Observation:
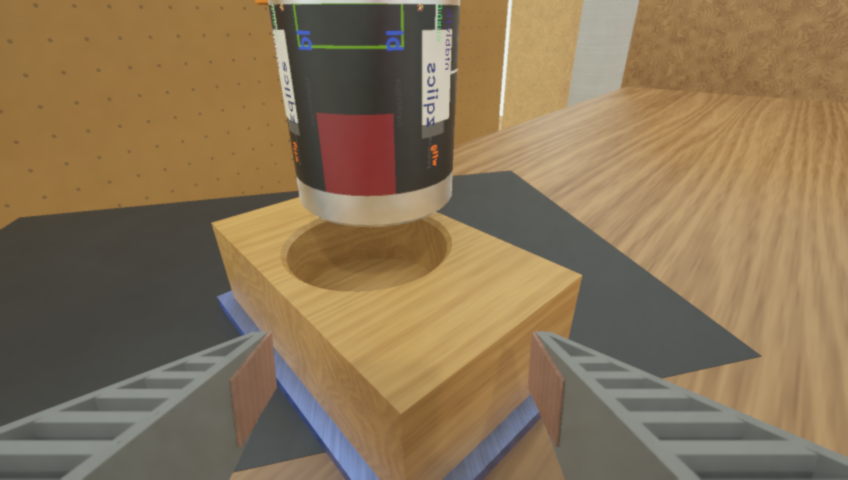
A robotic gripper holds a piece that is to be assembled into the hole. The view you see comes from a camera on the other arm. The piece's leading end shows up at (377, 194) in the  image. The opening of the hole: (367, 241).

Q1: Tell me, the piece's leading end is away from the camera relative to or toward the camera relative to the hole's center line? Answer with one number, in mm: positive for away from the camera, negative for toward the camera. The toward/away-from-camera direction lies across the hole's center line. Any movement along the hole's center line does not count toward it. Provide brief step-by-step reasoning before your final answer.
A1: Leading end at (377, 194), hole at (367, 241)
Gap along the axis ≈ 18.6 mm
Pushed straight in, it lands at (380, 233)
Its miss has a component of 7.0 px away from the camera
Scale that way ≈ 1.07 px/mm
Offset = 7.0 / 1.07 = 6.5 mm
Answer: 6.5
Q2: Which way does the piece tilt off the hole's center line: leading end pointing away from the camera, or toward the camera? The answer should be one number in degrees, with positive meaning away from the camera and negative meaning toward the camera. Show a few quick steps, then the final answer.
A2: If it were straight, the piece would be seen about 68° from end-on
It's seen about 67° from end-on
Its upper end leans 68 - 67 = 1° toward the camera, so its leading end points away from the camera
Answer: 1
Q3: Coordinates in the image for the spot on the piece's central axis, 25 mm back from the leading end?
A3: (374, 136)
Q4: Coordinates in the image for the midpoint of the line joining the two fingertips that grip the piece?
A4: (366, 1)
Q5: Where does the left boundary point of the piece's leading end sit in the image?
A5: (306, 198)
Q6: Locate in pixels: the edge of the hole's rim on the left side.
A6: (286, 248)
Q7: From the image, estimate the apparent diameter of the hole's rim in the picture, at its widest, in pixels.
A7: 162 px
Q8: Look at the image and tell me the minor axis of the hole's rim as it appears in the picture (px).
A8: 78 px
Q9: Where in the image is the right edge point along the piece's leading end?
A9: (445, 191)
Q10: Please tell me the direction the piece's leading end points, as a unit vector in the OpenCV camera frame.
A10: [0.00, 0.87, 0.49]
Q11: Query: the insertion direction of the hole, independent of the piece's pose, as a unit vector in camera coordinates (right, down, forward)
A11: [0.02, 0.88, 0.48]
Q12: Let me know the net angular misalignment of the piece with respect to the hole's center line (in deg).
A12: 1 degree
